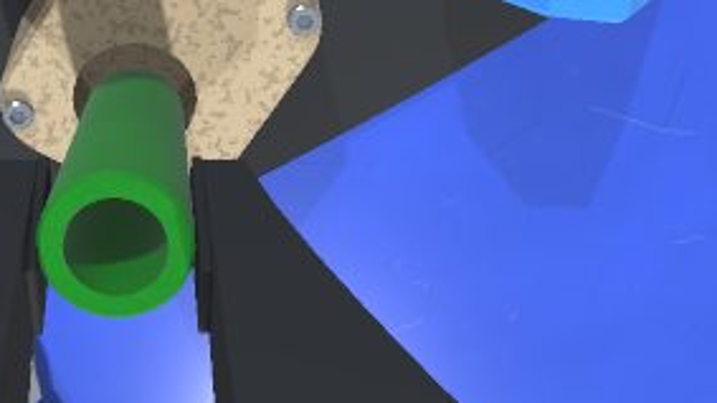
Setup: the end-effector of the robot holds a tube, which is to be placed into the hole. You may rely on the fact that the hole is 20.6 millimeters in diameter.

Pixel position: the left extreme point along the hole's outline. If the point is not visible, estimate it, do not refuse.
x=72, y=98
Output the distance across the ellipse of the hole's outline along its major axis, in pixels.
124
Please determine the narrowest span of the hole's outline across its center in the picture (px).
109
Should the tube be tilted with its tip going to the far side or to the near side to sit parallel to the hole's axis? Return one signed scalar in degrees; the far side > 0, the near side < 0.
-16
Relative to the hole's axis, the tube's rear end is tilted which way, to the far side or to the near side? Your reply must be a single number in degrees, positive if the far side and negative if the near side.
-16
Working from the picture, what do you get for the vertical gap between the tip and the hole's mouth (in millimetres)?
2
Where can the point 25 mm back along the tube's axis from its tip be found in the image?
x=128, y=157
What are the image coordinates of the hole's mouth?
x=134, y=100
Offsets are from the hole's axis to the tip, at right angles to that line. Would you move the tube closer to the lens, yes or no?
Yes
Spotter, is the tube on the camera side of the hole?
No
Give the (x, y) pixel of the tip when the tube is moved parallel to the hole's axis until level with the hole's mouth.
x=134, y=111
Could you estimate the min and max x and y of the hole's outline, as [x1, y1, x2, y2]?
[73, 43, 196, 153]
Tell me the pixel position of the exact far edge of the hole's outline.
x=134, y=153
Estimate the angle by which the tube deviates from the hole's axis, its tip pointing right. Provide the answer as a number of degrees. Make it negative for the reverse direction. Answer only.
+2
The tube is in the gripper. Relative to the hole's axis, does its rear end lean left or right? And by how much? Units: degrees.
2° left
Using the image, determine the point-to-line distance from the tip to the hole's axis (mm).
2
